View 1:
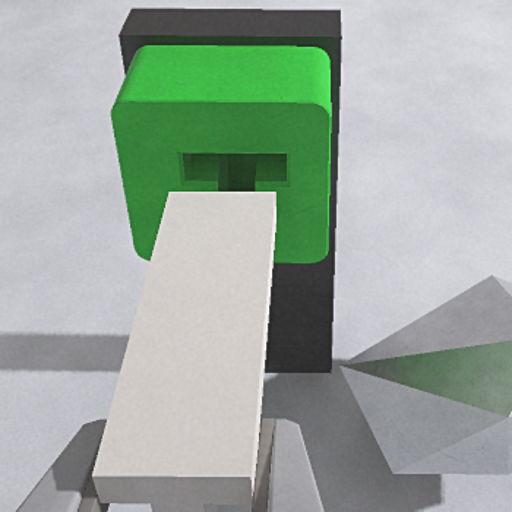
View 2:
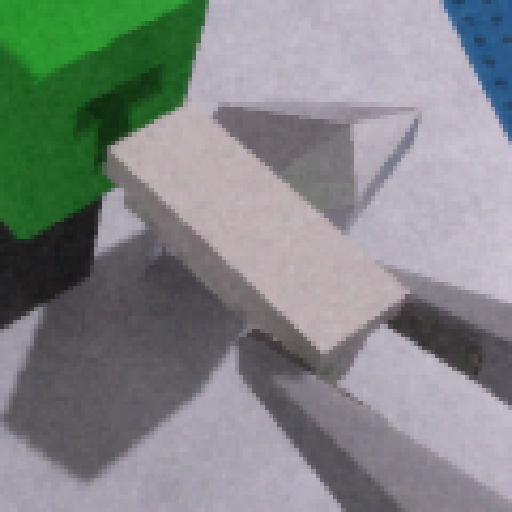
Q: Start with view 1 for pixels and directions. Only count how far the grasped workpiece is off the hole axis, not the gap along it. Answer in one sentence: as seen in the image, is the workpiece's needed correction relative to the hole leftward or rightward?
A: Its needed correction is rightward.
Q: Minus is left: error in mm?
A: -1.2 mm
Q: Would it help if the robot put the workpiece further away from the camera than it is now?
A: No
